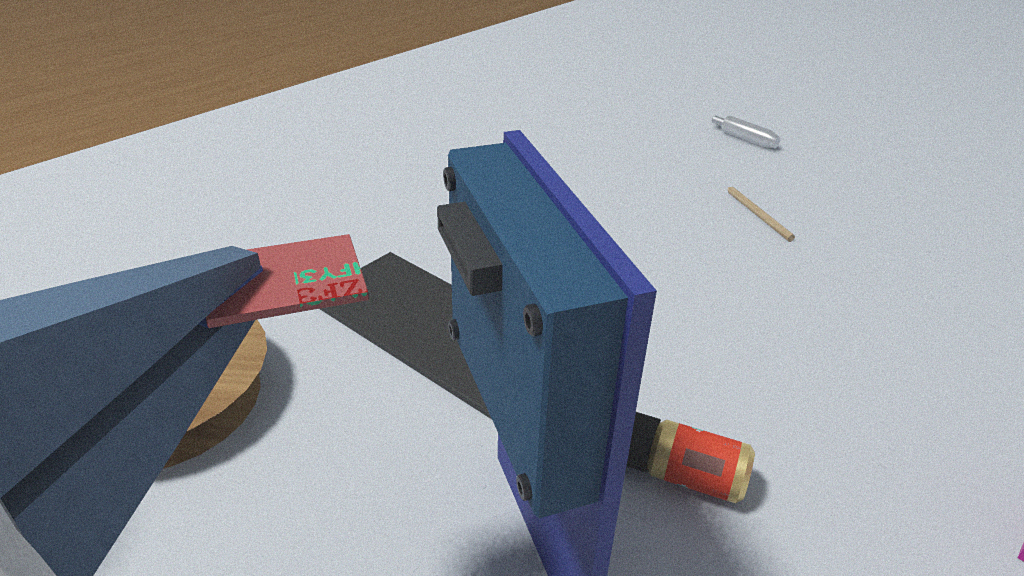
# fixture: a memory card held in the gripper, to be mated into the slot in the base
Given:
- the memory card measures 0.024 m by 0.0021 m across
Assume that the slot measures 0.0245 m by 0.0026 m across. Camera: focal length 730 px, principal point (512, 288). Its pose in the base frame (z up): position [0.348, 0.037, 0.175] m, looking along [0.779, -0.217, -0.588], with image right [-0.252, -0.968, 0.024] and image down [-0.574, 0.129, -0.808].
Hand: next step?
It's lined up and straight, so guide it straight in.

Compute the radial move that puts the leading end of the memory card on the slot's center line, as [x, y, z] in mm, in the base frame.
[0.1, 0.0, 0.2]

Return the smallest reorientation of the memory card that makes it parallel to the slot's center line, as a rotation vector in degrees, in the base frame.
[0, 0, 0]
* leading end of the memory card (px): (359, 265)
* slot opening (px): (452, 248)
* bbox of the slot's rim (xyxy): [439, 217, 467, 282]
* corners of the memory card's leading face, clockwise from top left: (349, 233), (368, 291), (369, 299), (350, 241)
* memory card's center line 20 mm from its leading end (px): (265, 280)
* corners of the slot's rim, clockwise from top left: (439, 217), (467, 273), (467, 282), (439, 227)
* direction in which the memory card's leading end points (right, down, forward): [0.94, -0.17, 0.28]
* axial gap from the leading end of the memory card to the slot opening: 21.6 mm
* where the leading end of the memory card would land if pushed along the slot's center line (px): (452, 249)
